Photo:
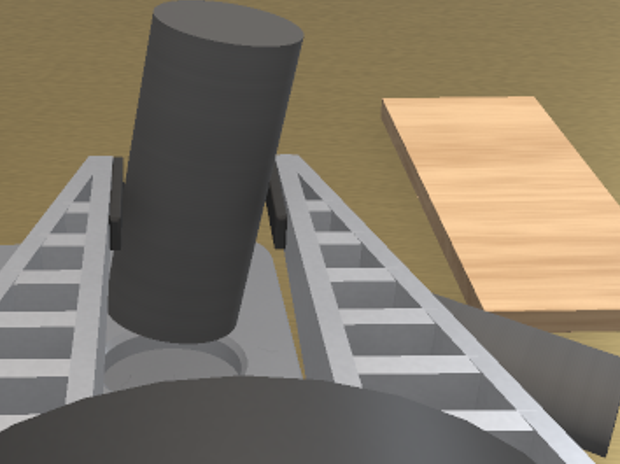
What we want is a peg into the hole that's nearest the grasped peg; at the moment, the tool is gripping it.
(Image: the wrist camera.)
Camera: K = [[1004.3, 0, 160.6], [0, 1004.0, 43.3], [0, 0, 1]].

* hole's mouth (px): [170, 362]
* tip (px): [171, 311]
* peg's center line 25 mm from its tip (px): [197, 179]
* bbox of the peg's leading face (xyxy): [105, 281, 236, 343]
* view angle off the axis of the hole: 48°
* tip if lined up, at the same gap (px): [170, 296]
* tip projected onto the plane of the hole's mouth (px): [171, 378]
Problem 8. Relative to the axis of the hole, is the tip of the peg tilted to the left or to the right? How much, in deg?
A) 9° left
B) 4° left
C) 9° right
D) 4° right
A
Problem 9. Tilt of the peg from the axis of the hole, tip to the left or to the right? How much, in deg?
9° left
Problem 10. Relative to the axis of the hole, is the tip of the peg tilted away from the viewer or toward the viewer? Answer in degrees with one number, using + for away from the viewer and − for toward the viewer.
-1
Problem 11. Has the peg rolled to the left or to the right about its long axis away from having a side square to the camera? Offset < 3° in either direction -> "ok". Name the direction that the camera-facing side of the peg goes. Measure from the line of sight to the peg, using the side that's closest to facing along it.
right
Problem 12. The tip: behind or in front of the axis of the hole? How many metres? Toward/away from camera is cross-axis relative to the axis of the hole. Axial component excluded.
0.0037 m in front
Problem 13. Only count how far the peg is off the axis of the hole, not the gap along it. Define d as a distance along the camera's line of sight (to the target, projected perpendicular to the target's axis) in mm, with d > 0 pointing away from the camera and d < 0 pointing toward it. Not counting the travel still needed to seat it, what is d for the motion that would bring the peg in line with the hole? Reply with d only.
3.7
